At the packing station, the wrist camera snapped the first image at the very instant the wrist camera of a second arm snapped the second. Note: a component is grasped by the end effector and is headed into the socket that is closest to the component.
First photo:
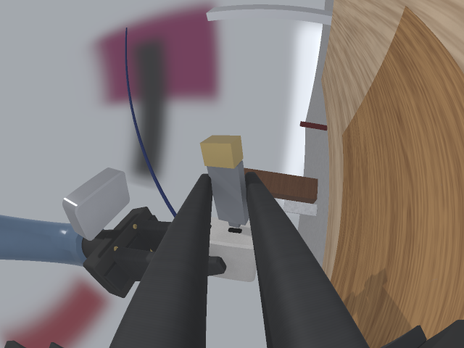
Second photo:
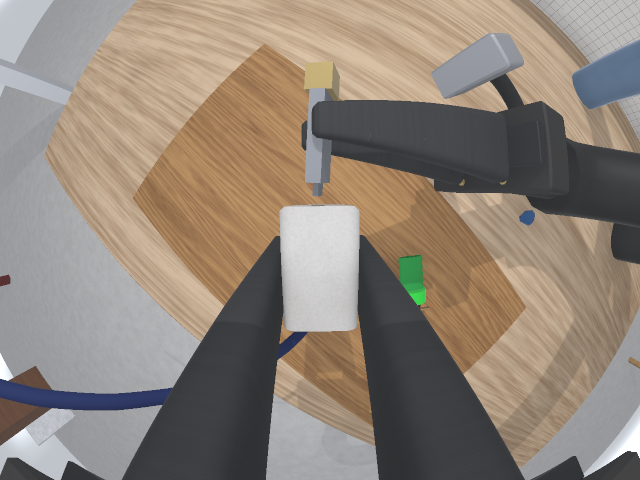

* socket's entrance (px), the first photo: (235, 230)
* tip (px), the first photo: (234, 225)
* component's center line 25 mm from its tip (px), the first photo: (229, 194)
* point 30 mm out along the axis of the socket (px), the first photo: (234, 191)
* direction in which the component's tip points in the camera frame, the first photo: [0.13, 0.87, 0.47]
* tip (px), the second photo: (317, 195)
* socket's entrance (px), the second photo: (318, 204)
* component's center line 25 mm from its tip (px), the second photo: (320, 138)
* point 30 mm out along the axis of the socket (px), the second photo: (317, 137)
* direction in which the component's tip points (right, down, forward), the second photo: [-0.05, 0.97, 0.24]
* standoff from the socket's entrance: 4 mm
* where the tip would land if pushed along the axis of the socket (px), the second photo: (317, 204)
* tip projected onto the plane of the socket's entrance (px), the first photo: (234, 230)
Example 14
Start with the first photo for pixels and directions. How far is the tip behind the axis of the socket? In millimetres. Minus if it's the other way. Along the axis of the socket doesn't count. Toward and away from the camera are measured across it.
0
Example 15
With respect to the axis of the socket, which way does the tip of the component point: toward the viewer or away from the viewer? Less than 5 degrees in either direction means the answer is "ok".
ok
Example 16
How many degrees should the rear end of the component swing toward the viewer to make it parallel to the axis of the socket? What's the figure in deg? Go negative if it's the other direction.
-2
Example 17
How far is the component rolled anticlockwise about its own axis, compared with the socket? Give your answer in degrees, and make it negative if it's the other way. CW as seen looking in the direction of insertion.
-14
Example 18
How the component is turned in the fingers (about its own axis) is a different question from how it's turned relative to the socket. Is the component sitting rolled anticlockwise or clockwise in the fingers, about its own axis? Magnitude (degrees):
27 degrees clockwise
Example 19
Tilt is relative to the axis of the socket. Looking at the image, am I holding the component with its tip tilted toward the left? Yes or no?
No
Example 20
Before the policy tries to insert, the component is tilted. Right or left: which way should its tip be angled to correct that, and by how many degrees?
Left, 6 degrees
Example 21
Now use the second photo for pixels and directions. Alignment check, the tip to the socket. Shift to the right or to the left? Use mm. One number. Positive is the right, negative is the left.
0
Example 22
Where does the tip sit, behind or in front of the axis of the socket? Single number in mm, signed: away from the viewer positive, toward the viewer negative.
0
